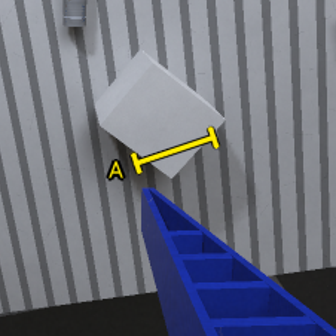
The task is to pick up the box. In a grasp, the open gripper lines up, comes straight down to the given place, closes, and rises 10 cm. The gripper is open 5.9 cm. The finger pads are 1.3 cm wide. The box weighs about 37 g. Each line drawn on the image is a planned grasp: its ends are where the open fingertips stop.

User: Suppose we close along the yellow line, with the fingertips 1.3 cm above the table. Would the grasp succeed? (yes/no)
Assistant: no
